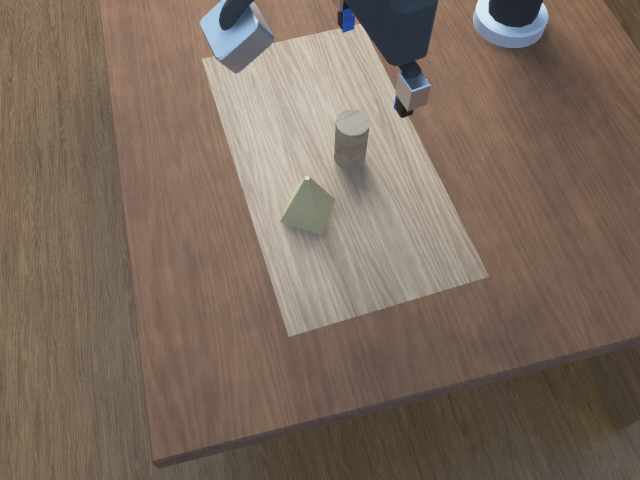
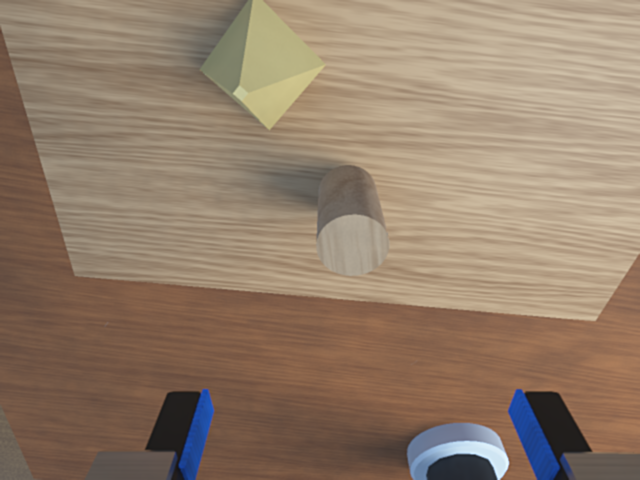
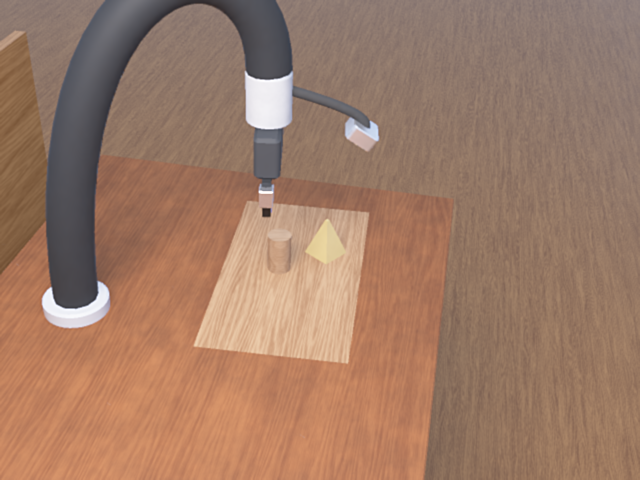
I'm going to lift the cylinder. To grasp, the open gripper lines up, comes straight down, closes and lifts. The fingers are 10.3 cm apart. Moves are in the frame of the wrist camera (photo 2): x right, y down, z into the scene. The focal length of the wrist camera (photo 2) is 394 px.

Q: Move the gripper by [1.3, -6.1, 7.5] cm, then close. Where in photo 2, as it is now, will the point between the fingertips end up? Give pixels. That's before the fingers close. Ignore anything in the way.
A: [369, 228]

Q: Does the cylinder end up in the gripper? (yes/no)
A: yes

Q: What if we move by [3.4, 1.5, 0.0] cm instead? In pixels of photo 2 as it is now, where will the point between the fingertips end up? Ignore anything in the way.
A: [457, 443]

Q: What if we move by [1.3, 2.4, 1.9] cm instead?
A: [388, 441]

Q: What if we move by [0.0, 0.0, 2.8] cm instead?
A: [353, 371]

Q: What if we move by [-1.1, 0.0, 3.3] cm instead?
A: [325, 368]

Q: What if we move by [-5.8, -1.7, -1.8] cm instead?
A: [171, 367]

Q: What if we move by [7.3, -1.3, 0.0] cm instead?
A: [573, 362]

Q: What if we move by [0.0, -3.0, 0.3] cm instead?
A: [359, 310]

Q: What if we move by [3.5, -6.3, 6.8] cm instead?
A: [414, 224]
